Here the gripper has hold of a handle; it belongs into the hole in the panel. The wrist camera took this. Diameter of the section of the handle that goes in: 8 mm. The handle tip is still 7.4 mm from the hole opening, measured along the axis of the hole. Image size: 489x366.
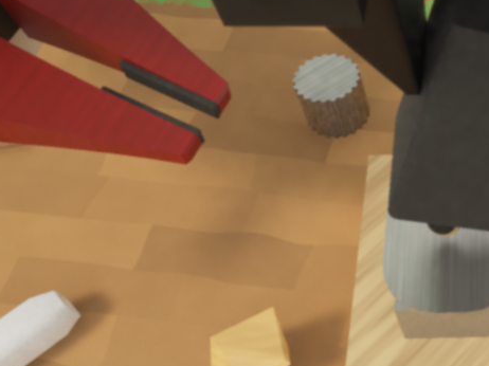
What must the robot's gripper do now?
Tilt the handle's upper end 16 degrees left, pivoting on its lower end. Shift the handle 1.1 mm right and 4.7 mm away from the camera. Then slide it straight in.
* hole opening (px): (445, 222)
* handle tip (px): (441, 222)
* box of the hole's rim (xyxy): [428, 208, 462, 236]
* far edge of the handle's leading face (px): (439, 210)
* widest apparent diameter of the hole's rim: 34 px
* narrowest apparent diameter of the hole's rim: 28 px
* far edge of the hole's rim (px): (443, 208)
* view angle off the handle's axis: 34 degrees
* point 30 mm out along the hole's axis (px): (434, 152)
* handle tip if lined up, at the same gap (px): (442, 207)
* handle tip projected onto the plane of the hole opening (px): (443, 237)
